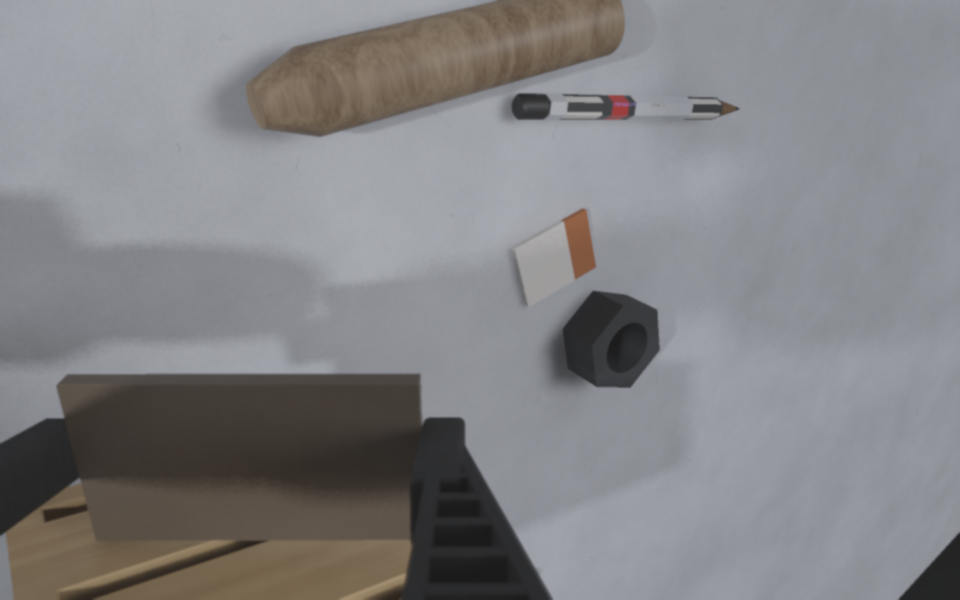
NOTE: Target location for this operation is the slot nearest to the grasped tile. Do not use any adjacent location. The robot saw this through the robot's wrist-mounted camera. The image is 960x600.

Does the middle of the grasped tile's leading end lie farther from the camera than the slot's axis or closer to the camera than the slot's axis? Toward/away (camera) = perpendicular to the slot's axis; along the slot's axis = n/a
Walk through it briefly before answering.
Leading end at (263,534), slot at (240,540)
Gap along the axis ≈ 3.3 mm
Pushed straight in, it lands at (264,547)
Its miss has a component of 10.1 px closer to the camera
Scale that way ≈ 3.2 px/mm
Offset = 10.1 / 3.2 = 3.2 mm
Final answer: Closer

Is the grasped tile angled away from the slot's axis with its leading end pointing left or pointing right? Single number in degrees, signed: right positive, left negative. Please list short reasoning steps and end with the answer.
Leading end at (263,534)
30 mm back along its center line: (244,405)
If it were straight, that would be at (254,402)
The difference has a component of 10.1 px left
At about 5.66 px/mm, that's 10.1 / 5.66 = 1.8 mm
Its back end leans asin(1.8 / 30) = 3° that way, so its leading end points right
Final answer: 3

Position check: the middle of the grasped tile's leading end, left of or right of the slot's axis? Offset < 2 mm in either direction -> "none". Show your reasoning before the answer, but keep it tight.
Leading end at (263,534), slot at (240,540)
Gap along the axis ≈ 3.3 mm
Pushed straight in, it lands at (264,547)
Its miss has a component of 22.8 px right
Scale that way ≈ 5.18 px/mm
Offset = 22.8 / 5.18 = 4.4 mm
Final answer: Right

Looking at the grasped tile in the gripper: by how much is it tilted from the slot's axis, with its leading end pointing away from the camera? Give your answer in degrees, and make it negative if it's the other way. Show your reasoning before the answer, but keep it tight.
If it were straight, the grasped tile would be seen about 52° from end-on
It's seen about 51° from end-on
Its back end leans 52 - 51 = 1° closer to the camera, so its leading end points farther from the camera
Final answer: 1

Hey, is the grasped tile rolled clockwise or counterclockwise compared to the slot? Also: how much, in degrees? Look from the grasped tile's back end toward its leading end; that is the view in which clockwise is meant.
33° clockwise

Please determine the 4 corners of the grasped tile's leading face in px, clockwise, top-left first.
(105,527), (426,526), (424,540), (96,541)

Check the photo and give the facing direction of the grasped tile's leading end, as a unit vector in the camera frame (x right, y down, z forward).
[0.00, 0.91, 0.41]

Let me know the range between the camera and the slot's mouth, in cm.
17.0 cm
